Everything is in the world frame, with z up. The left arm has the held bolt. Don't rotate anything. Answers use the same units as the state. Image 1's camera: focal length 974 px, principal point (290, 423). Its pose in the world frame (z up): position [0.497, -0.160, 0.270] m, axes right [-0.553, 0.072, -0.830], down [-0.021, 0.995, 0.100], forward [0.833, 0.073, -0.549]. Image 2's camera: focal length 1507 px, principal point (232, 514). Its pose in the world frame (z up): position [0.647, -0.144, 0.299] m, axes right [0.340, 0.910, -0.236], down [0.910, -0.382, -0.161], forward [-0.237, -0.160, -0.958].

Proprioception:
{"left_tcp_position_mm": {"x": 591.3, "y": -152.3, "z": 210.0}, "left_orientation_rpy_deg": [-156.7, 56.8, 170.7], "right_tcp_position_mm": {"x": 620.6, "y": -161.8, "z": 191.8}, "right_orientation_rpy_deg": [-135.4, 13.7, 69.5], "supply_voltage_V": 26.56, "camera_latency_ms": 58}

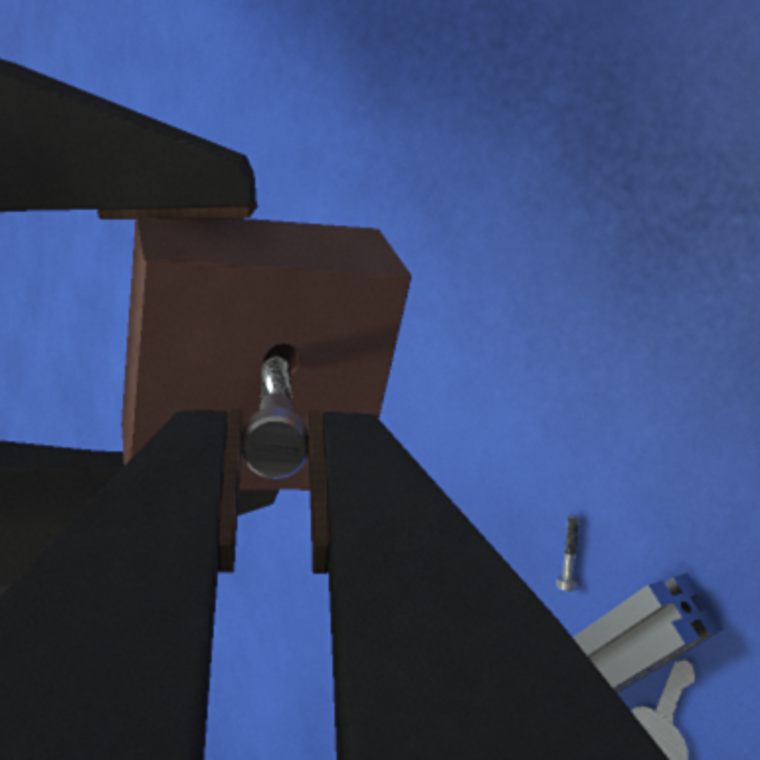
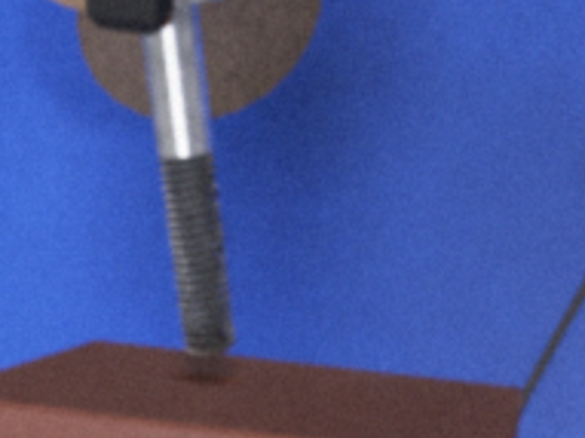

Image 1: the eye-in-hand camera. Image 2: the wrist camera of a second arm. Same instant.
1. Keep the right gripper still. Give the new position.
{"x": 620.6, "y": -161.8, "z": 191.8}
